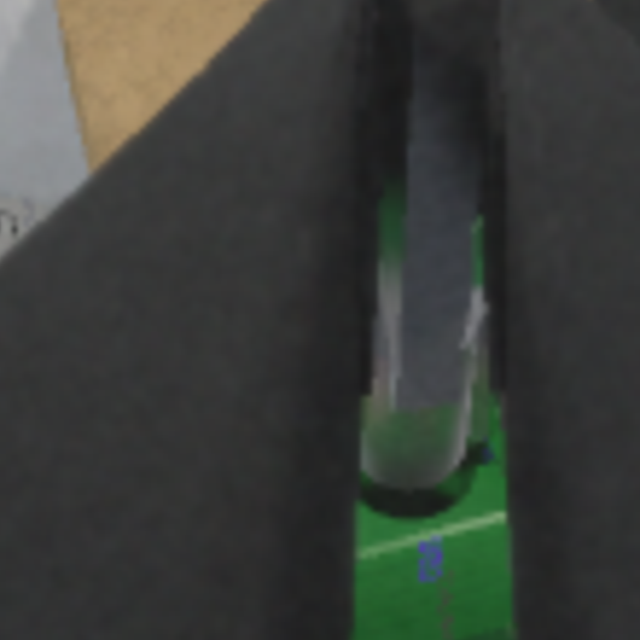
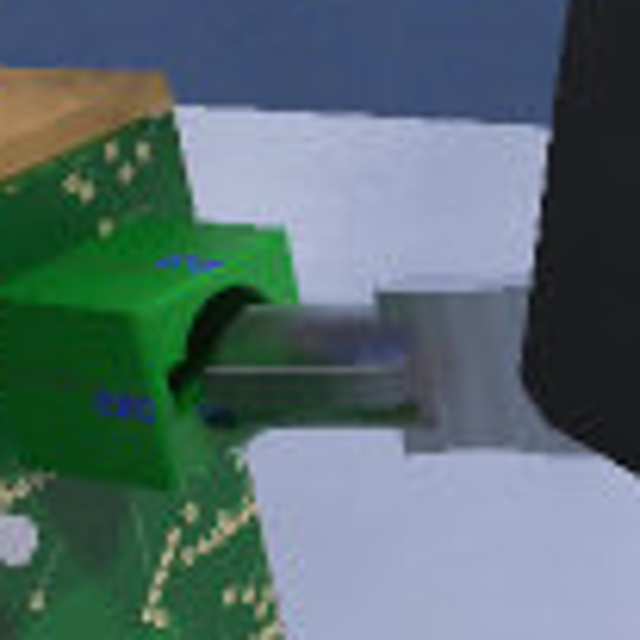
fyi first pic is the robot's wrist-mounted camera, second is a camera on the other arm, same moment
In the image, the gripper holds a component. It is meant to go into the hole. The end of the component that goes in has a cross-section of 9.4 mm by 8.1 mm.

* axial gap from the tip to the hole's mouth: 1.8 mm
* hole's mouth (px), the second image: [234, 357]
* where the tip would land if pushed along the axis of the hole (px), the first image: [408, 455]

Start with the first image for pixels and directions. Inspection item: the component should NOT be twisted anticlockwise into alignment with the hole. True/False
False

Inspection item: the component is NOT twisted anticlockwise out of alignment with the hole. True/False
True
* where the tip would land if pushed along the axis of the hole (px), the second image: [235, 363]
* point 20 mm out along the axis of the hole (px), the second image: [485, 388]

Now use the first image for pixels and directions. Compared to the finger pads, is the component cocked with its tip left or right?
left
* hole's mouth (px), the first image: [409, 460]

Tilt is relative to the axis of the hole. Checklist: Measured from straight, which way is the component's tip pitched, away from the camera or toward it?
The tip is pitched 6° away from the camera.

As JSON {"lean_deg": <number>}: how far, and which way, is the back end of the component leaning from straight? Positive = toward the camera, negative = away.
{"lean_deg": 6}
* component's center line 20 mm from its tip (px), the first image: [418, 271]
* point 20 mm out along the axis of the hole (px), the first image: [410, 267]

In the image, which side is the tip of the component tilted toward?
Left

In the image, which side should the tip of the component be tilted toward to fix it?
Right
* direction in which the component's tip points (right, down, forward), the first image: [-0.04, 0.71, 0.70]
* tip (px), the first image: [408, 439]
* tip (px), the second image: [256, 366]

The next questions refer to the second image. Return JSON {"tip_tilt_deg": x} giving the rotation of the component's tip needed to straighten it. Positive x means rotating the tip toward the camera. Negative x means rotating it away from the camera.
{"tip_tilt_deg": 3}

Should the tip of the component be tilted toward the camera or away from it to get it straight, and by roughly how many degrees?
Toward the camera, 3°
